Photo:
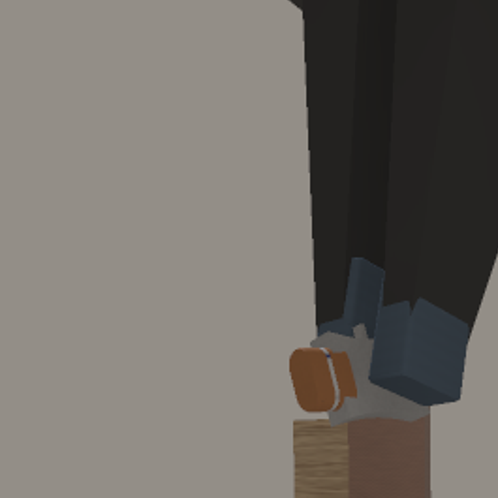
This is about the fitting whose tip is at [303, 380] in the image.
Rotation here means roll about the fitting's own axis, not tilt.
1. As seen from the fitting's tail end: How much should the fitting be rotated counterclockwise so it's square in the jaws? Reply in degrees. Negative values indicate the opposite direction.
11.0

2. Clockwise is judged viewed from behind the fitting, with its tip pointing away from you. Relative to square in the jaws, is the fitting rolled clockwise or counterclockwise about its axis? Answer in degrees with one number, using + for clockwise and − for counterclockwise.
11.0

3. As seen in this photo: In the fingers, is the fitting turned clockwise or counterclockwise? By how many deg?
counterclockwise, 11.0 degrees
